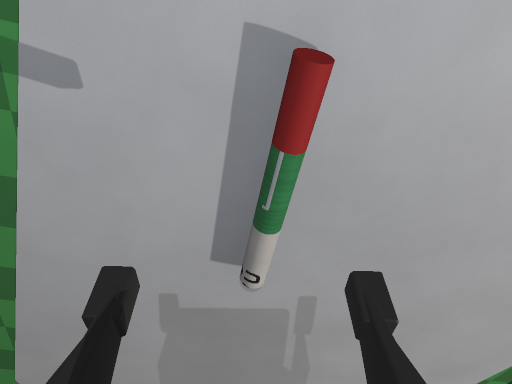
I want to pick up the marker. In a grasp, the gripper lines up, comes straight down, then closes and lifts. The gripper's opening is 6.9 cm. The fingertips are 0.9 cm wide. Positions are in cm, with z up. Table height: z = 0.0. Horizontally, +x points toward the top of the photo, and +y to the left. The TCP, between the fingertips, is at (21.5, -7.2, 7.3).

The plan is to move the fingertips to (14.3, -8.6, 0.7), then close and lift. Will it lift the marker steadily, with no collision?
Yes
